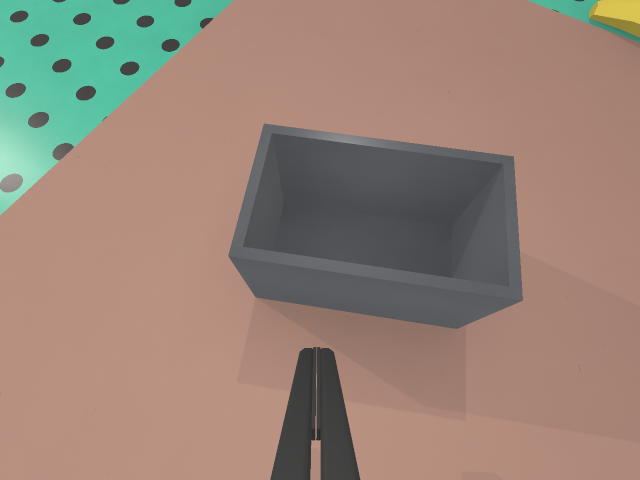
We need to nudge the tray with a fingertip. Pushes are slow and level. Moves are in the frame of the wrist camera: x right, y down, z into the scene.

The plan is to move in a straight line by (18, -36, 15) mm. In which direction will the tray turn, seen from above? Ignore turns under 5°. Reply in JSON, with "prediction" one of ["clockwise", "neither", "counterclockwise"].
{"prediction": "neither"}

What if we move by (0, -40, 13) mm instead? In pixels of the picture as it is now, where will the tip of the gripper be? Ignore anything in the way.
(317, 227)

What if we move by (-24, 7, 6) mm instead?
(246, 368)

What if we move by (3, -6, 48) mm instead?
(324, 306)
